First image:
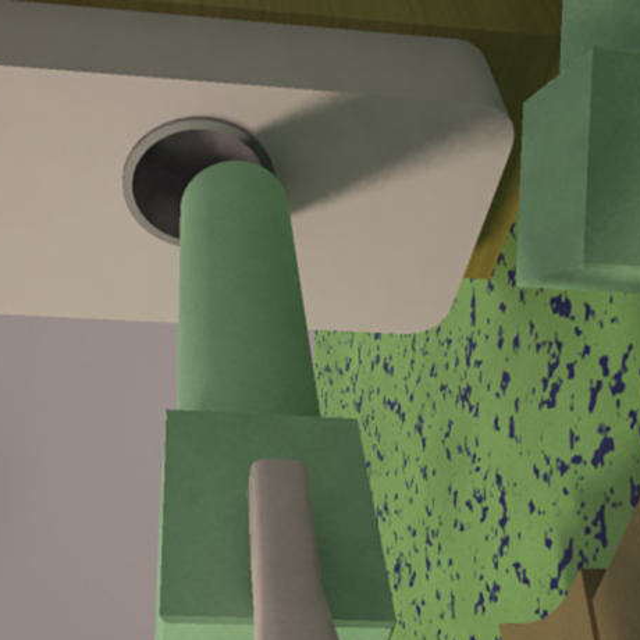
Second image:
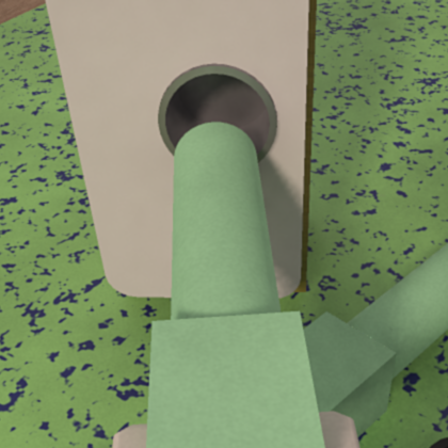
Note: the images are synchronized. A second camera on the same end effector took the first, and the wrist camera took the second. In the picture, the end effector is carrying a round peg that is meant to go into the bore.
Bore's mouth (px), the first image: (199, 188)
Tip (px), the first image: (234, 210)
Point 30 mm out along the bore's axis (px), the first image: (201, 295)
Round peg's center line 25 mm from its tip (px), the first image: (239, 286)
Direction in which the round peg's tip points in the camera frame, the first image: [-0.04, -0.67, 0.74]
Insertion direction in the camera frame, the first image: [-0.05, -0.76, 0.65]
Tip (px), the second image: (215, 160)
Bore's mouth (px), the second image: (217, 124)
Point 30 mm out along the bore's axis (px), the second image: (204, 193)
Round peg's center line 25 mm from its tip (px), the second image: (219, 218)
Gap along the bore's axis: 5.8 mm
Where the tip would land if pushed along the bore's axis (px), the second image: (217, 148)
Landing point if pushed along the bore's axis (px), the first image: (233, 192)
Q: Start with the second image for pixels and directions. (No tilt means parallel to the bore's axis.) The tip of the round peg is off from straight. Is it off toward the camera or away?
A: away
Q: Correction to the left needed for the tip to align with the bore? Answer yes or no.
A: Yes
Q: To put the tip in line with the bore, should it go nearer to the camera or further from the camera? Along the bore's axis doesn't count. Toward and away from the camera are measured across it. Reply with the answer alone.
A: Nearer
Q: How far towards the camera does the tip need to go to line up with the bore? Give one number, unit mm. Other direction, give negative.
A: 6.5
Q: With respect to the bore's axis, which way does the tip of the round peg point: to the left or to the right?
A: Left
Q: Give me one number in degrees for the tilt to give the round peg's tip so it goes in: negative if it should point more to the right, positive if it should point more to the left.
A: -7.0°
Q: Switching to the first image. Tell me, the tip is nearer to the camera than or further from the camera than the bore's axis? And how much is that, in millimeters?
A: 1.1 mm further
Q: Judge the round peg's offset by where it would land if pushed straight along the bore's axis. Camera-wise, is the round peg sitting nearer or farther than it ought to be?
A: farther
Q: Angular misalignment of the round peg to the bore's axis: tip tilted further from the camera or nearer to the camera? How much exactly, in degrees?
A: 7.4 deg further
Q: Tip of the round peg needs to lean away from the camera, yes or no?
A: No
